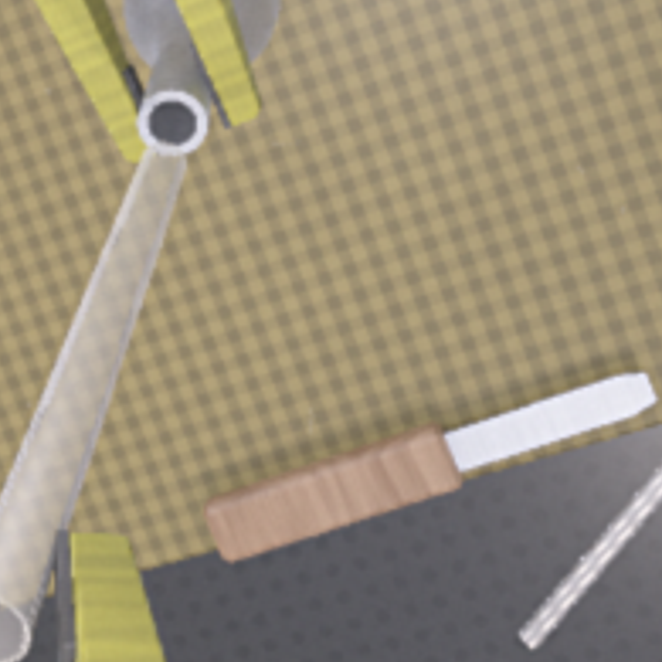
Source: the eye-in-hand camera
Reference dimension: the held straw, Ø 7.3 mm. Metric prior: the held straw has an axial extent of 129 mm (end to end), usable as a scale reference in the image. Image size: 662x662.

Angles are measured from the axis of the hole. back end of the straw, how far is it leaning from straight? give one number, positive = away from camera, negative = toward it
-4°
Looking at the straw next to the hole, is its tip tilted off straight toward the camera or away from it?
Its tip is tilted off away from the camera.
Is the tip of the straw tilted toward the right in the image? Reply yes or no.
yes
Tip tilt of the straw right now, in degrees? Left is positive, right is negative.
-2°
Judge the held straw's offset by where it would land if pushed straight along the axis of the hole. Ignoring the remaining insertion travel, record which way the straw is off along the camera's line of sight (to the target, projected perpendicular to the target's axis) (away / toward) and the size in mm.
Away, 2.3 mm
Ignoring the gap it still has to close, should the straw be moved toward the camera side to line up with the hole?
Yes
